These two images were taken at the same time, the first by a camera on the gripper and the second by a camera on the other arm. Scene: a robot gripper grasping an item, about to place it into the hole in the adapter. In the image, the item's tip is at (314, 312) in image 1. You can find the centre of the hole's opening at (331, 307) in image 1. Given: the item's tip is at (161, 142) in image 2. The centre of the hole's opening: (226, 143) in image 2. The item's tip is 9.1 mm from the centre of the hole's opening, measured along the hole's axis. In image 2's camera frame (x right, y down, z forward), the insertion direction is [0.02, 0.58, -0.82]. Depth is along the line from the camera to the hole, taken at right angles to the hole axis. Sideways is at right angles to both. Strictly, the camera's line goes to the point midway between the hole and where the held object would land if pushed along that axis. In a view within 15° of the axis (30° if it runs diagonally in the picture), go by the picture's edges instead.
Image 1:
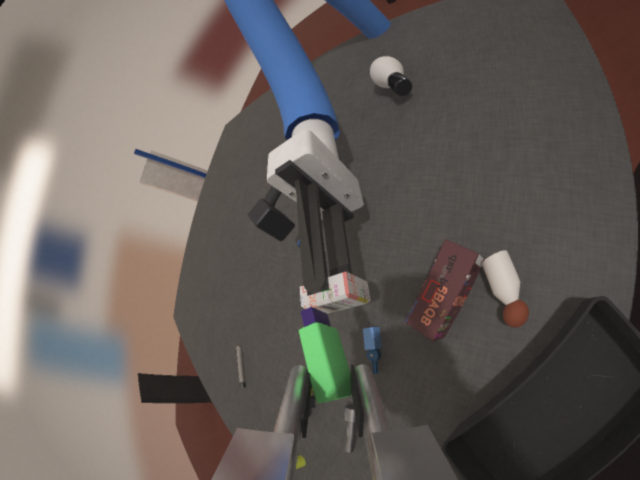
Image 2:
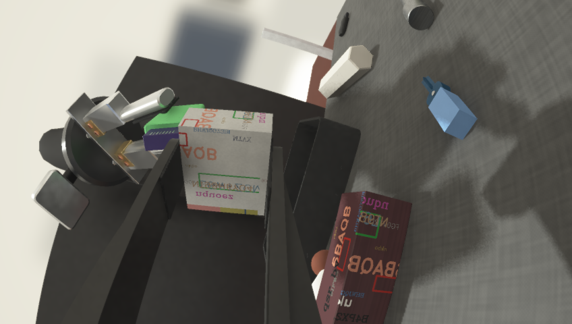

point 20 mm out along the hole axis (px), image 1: (334, 335)
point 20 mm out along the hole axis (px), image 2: (233, 119)
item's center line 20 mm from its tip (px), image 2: (173, 129)
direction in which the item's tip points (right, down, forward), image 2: [0.10, 0.39, -0.91]
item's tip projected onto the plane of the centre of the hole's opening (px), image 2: (155, 153)
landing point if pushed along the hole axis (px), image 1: (313, 297)
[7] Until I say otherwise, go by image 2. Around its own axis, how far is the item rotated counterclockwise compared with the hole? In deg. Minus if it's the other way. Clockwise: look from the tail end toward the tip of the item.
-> -7
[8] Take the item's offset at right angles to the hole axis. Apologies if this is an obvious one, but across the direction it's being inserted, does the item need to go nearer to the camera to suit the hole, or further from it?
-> nearer
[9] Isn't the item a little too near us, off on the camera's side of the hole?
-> No
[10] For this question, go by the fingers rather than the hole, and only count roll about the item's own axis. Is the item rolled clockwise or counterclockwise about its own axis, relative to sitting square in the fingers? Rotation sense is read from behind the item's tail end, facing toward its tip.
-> counterclockwise
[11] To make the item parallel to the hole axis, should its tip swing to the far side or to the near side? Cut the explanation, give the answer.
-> far side
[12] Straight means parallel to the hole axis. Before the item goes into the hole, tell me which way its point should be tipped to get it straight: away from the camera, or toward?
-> Away
